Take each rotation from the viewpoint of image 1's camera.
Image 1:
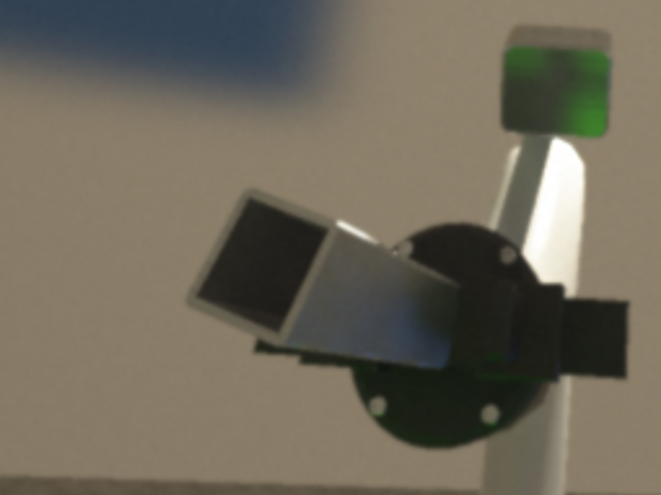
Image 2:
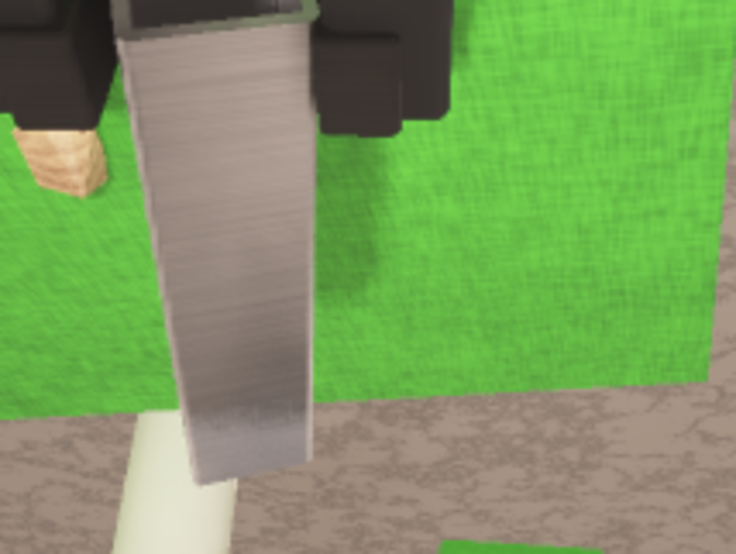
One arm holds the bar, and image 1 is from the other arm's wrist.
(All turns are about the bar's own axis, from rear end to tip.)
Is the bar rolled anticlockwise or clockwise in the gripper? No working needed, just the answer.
clockwise
